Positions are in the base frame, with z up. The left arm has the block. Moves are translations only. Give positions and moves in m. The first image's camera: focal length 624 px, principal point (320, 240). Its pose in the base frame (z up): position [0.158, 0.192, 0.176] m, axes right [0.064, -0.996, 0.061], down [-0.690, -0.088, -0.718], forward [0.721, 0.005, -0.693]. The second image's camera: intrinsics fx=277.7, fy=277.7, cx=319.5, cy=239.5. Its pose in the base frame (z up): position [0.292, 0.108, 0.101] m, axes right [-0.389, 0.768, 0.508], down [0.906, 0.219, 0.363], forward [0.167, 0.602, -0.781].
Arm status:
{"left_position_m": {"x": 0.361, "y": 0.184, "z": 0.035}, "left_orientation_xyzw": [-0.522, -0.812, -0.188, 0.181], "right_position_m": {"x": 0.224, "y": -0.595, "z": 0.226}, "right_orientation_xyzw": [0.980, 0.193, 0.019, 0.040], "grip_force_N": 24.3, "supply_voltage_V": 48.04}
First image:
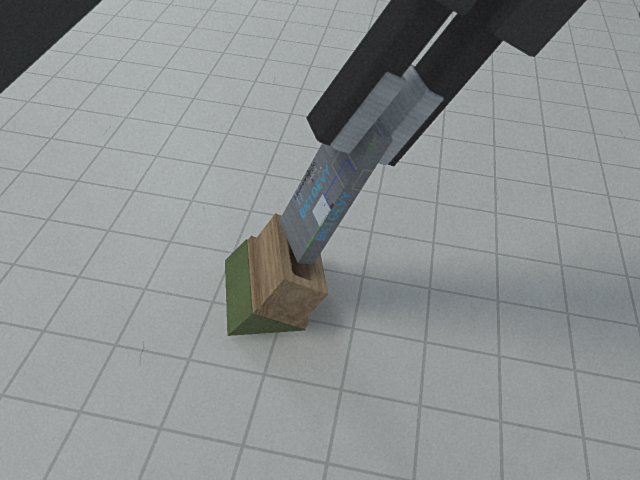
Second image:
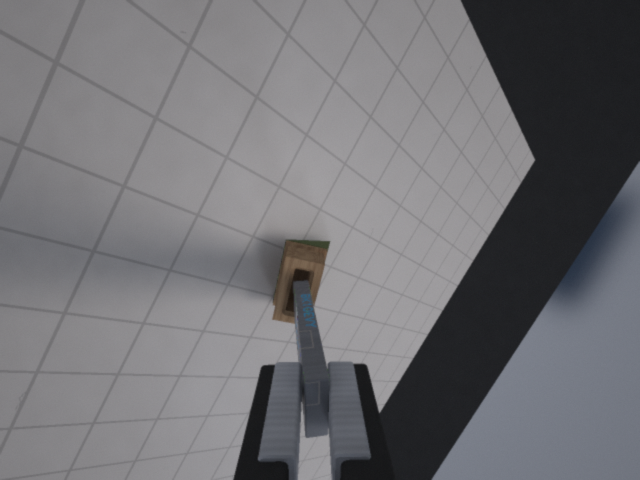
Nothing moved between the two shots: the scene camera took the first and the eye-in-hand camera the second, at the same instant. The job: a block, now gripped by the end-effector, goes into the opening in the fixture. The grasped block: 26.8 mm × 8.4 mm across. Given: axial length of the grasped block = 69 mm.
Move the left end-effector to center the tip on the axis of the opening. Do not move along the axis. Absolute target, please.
{"x": 0.358, "y": 0.181, "z": 0.034}
